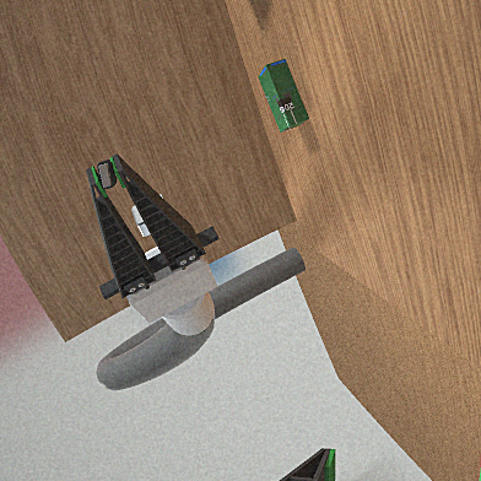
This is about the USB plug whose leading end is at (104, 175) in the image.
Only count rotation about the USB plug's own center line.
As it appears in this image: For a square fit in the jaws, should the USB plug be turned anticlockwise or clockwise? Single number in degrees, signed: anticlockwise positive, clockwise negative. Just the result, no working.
+10

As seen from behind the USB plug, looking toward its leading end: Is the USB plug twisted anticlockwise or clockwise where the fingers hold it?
Anticlockwise
